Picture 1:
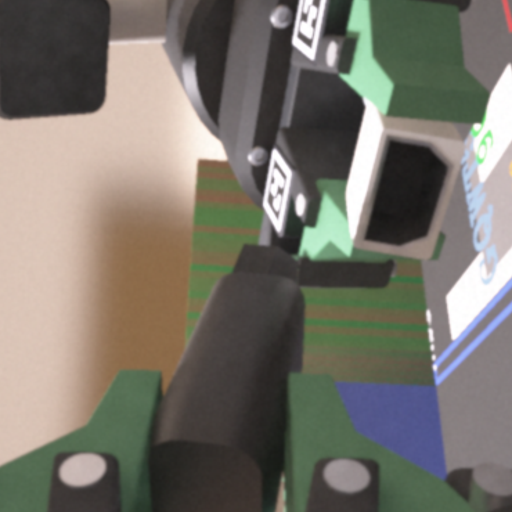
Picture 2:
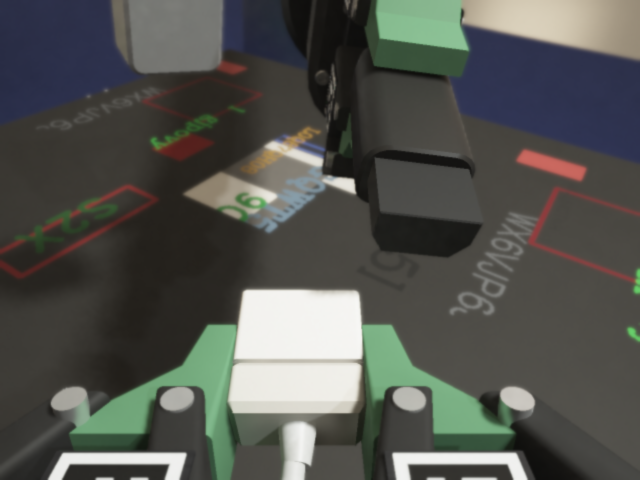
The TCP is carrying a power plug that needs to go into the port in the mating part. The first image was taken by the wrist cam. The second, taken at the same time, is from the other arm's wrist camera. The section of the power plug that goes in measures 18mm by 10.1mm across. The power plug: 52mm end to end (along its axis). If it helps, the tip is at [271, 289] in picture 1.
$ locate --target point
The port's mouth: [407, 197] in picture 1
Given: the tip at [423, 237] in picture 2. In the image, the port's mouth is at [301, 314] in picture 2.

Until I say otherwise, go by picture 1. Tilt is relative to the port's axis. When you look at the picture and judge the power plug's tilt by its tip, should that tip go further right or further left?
The tip should go further left.

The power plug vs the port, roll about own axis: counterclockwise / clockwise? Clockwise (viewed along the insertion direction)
Counterclockwise

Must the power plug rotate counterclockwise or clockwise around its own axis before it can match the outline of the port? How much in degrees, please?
Clockwise, 9°

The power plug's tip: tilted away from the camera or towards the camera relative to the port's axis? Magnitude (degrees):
Away, 1°

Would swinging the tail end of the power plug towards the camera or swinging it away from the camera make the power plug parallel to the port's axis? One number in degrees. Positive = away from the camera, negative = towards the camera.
+1

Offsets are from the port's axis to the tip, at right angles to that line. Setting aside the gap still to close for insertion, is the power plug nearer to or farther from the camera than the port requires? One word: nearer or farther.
farther

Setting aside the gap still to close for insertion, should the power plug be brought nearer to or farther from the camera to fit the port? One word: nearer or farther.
nearer
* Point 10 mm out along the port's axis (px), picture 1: [415, 221]
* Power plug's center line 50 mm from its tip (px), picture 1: [209, 490]
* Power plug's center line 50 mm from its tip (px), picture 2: [396, 78]
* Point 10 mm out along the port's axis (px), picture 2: [302, 276]
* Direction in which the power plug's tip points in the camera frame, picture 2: [-0.01, 0.76, -0.65]
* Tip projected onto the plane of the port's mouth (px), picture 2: [424, 242]
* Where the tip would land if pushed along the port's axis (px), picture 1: [271, 285]
